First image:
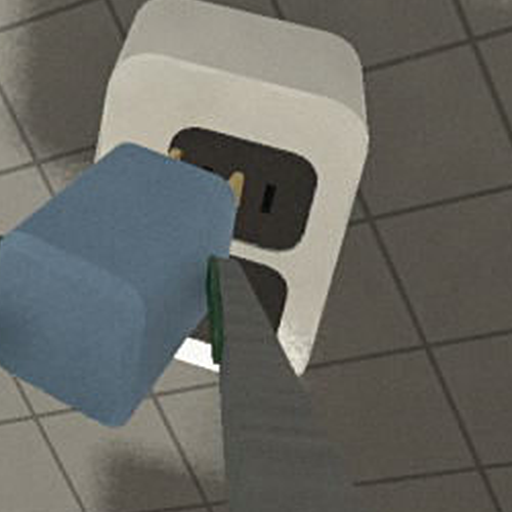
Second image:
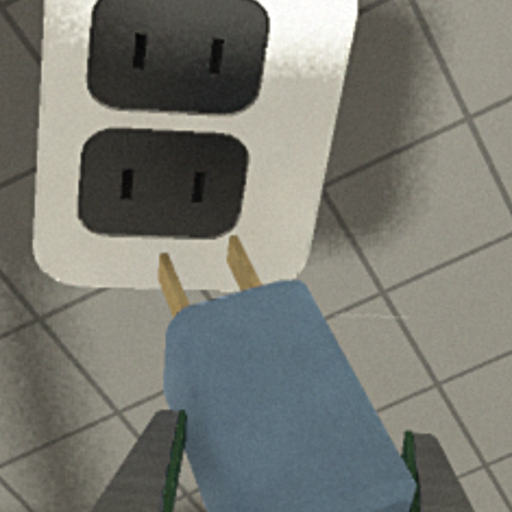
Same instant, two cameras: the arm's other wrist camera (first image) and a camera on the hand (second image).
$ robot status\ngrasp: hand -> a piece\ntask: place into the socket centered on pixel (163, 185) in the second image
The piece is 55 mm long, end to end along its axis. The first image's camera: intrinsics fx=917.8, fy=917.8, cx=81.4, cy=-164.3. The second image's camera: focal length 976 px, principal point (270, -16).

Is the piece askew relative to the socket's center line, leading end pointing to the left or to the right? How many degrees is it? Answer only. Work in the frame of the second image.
left, 16 degrees
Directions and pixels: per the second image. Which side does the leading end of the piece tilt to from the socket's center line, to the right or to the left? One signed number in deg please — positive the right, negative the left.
-16
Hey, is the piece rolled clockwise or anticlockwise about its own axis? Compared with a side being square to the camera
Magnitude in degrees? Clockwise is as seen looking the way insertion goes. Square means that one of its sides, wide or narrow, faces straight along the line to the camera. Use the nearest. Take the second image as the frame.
clockwise, 19 degrees
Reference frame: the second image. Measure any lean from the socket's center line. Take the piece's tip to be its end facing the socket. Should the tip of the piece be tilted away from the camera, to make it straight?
Yes
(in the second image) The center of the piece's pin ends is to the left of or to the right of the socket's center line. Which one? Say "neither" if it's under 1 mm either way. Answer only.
right
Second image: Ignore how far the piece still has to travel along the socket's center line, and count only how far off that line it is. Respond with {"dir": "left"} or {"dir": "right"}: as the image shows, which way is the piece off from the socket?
{"dir": "right"}
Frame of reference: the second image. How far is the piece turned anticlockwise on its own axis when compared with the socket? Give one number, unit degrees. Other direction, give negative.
5
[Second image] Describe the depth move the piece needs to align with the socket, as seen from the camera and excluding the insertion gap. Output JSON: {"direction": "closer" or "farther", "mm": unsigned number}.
{"direction": "closer", "mm": 8.6}
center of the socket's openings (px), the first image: (236, 190)
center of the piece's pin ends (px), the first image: (206, 175)
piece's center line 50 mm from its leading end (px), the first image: (73, 316)
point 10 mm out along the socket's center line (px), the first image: (232, 222)
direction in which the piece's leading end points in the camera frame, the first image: [0.50, -0.08, 0.86]
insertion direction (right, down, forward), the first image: [0.24, -0.26, 0.94]
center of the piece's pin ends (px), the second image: (197, 255)
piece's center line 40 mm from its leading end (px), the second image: (290, 460)
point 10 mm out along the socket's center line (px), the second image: (164, 222)
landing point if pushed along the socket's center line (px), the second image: (194, 222)
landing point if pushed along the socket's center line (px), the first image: (211, 148)
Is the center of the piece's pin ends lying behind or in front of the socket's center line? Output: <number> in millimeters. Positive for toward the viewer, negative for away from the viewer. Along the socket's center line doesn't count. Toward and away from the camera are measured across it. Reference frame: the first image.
8.2
